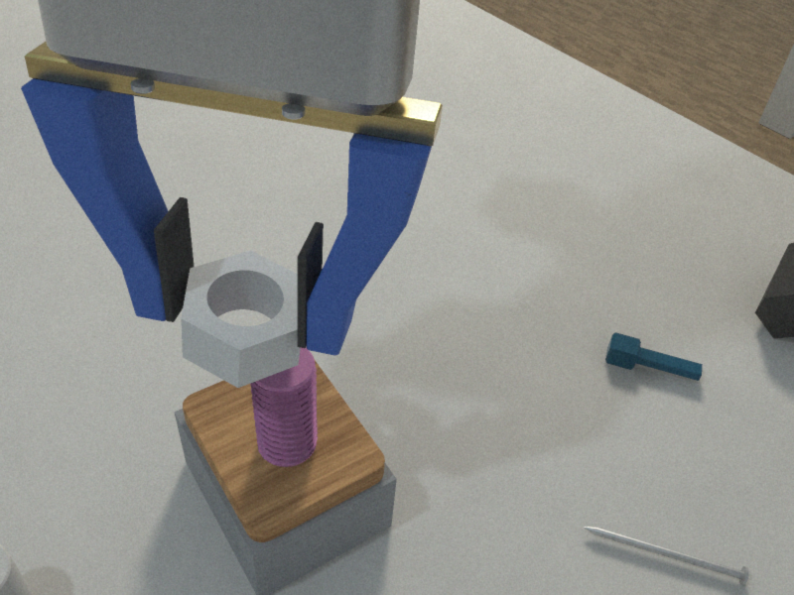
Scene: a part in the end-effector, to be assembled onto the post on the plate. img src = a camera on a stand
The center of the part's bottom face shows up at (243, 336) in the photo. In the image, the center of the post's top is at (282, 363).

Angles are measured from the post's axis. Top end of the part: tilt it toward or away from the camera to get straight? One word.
away
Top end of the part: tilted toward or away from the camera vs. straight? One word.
toward
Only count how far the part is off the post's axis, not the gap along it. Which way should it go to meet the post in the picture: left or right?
Right
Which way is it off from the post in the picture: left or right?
Left
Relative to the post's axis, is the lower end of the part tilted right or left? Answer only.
left
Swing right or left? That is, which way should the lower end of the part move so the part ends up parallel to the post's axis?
right
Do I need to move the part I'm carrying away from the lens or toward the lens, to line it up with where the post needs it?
I need to move it toward the lens.
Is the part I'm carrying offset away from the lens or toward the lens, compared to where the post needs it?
It's offset away from the lens.
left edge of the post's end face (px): (251, 367)
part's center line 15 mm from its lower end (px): (245, 302)
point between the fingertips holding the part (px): (244, 317)
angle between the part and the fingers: 9°
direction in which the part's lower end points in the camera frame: [-0.17, 0.67, 0.72]
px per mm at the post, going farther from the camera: 2.6
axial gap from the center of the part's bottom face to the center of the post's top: 8.7 mm
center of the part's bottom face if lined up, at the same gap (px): (281, 344)
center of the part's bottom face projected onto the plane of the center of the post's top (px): (245, 355)
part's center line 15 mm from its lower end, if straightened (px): (239, 300)
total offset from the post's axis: 11.4 mm
